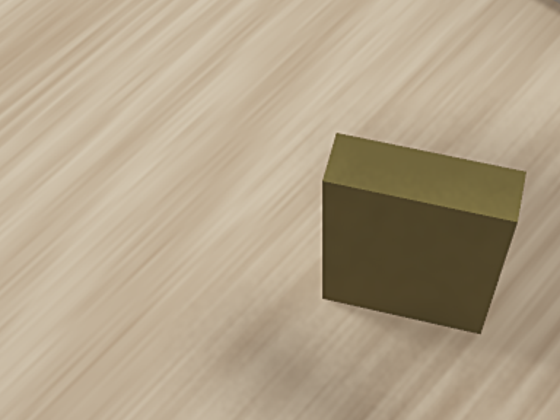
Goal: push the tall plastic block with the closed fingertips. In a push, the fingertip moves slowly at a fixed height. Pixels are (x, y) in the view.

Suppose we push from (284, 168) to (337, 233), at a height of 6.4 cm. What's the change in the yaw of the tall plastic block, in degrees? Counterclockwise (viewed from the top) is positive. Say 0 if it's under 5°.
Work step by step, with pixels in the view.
In the view, it goes mostly down.
The center of mass is at (414, 241). Projected to the push's height, it's at (417, 219).
The push's line passes left of the center of mass.
Pushing down, left of the center of mass, turns it counterclockwise.
Answer: 20
